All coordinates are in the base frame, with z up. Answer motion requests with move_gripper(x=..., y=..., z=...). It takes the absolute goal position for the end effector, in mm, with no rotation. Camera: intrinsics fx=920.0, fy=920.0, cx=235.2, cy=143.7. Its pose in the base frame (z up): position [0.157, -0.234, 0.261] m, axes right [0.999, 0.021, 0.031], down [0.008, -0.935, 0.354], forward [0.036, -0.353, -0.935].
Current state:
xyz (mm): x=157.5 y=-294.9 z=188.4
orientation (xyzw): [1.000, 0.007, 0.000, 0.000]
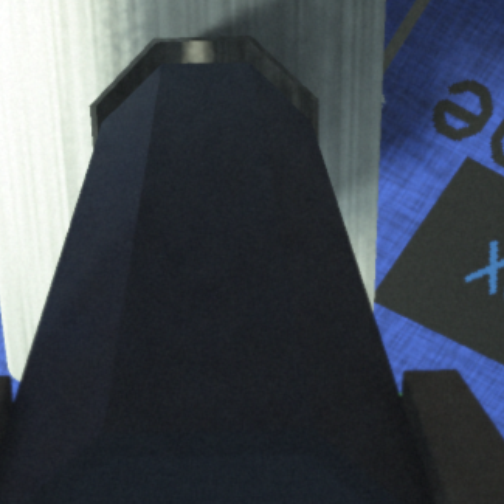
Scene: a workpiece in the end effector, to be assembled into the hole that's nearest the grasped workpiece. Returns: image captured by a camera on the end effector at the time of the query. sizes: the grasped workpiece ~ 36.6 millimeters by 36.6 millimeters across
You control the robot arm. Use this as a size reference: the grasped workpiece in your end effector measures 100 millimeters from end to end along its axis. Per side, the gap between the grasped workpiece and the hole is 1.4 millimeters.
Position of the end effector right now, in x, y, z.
x=157.5 y=-294.9 z=188.4
